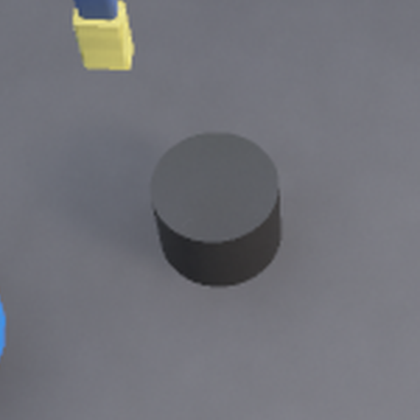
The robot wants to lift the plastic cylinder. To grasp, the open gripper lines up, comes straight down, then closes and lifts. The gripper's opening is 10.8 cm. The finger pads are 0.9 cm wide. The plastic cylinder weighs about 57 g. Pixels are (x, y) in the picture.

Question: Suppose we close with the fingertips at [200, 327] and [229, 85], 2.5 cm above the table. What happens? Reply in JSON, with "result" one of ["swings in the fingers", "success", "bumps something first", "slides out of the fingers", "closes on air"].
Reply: {"result": "success"}
